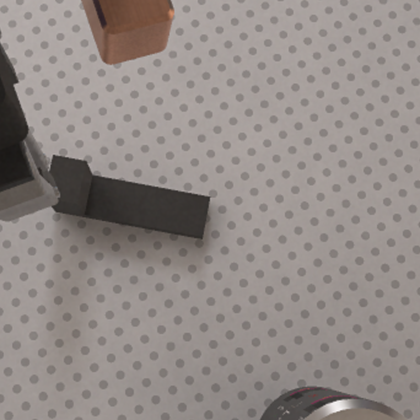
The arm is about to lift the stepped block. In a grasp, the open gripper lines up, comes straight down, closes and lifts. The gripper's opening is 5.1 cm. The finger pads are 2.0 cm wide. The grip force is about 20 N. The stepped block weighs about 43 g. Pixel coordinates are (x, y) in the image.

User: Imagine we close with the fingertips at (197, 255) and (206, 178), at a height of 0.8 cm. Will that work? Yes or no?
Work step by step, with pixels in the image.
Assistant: Way in: clear.
The fingers overlap it by 0.3 cm from their tips.
Width at the pads: 2.7 cm
Once gripped, the pads press on it head-on.
Weight: about 43 g
Center of mass: (107, 197), 5.9 cm horizontally from the middle of where it's gripped
The pads can hold that.
Answer: Yes
